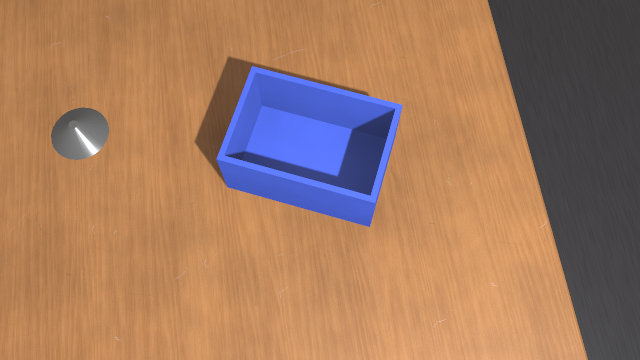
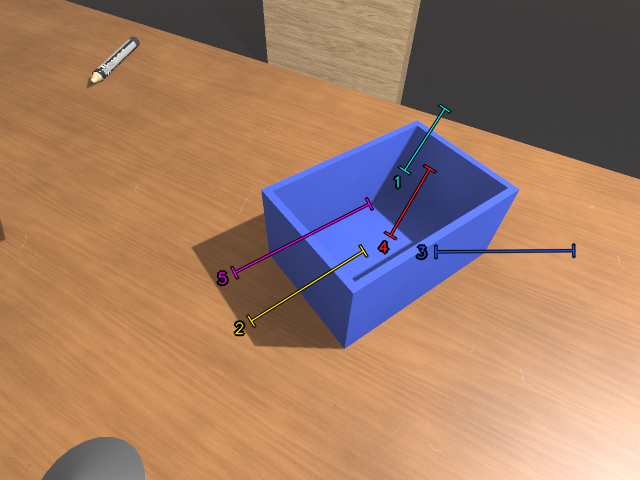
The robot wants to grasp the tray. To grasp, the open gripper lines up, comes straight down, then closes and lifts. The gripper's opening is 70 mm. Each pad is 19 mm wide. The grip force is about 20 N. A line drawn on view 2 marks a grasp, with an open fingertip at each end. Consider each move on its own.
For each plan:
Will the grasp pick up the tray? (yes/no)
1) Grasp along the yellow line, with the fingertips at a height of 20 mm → yes
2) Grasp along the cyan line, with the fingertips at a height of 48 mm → yes
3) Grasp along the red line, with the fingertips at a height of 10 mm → yes
